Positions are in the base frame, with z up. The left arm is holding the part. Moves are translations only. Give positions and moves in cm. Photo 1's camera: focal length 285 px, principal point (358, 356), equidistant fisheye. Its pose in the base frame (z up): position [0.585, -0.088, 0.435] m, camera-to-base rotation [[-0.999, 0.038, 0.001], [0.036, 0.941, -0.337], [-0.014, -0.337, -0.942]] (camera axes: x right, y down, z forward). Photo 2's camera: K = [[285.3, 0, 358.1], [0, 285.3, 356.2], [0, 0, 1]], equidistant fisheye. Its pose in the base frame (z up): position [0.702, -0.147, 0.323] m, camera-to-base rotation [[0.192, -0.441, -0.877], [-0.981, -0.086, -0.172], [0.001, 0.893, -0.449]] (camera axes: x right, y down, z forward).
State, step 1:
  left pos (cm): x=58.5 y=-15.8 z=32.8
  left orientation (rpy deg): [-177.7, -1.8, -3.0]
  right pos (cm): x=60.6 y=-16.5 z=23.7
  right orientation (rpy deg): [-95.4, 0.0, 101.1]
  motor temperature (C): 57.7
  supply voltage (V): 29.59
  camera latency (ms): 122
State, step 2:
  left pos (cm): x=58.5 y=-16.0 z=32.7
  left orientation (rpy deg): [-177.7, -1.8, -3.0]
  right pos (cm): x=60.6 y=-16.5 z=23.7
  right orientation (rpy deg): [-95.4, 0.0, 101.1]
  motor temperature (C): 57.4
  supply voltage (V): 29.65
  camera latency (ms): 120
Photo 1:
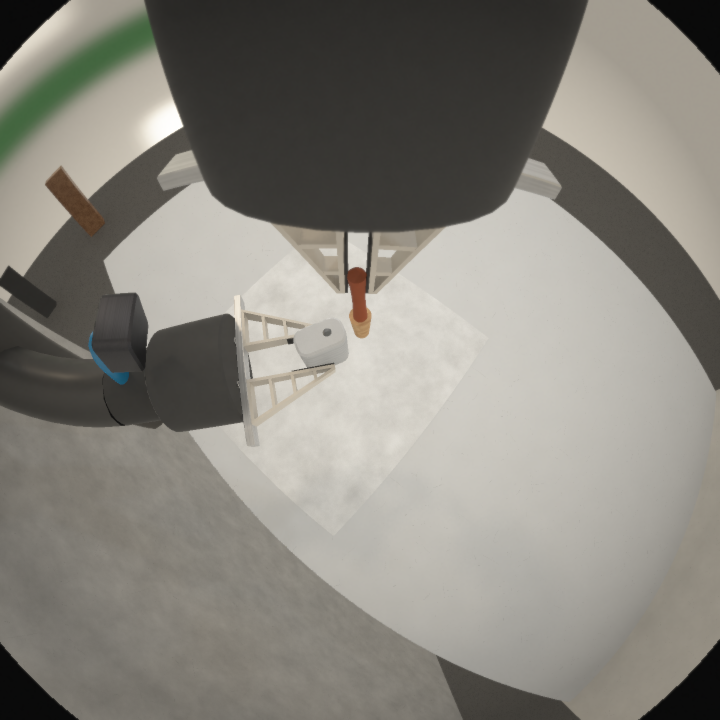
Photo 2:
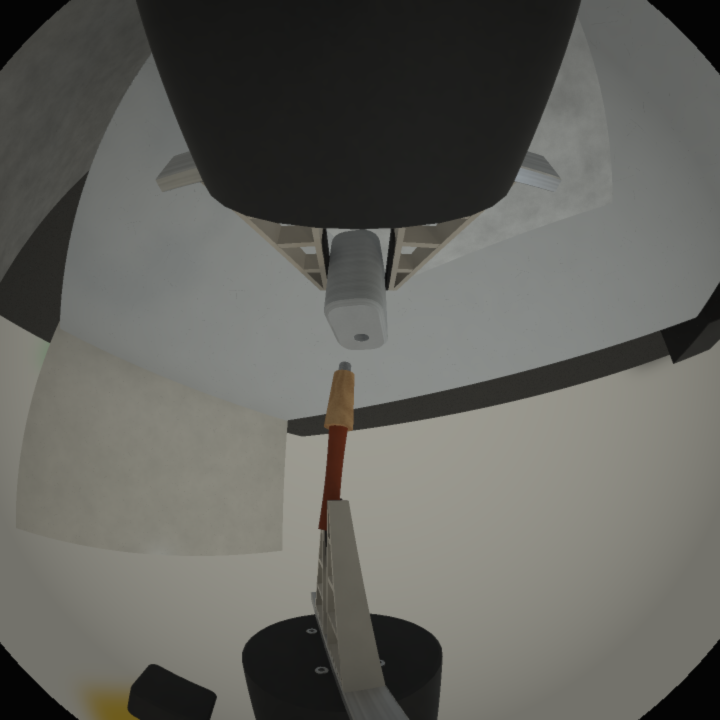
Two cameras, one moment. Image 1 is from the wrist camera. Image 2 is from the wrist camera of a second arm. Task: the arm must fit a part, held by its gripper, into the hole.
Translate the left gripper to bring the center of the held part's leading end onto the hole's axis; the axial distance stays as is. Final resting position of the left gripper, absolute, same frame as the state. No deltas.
x=60.8 y=-16.3 z=32.7
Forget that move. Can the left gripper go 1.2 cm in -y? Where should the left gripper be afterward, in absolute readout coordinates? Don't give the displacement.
x=58.5 y=-17.2 z=32.7
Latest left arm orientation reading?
[-177.7, -1.8, -3.0]
